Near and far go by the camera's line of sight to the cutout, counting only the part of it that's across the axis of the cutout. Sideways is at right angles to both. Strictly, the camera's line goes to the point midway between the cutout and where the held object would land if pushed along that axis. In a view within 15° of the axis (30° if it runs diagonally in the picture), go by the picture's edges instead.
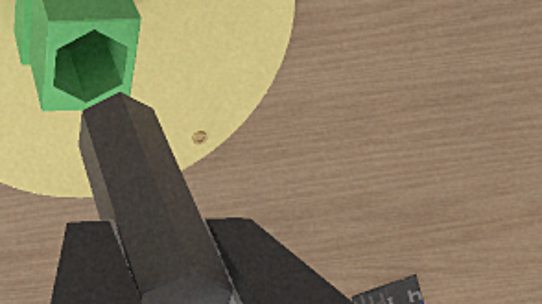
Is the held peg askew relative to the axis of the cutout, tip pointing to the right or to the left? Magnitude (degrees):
0 deg
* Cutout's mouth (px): (90, 67)
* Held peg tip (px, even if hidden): (114, 126)
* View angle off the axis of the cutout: 30 deg
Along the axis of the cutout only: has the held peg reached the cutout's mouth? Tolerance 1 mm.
No
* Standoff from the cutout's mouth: 28.3 mm
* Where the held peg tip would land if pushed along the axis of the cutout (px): (93, 66)
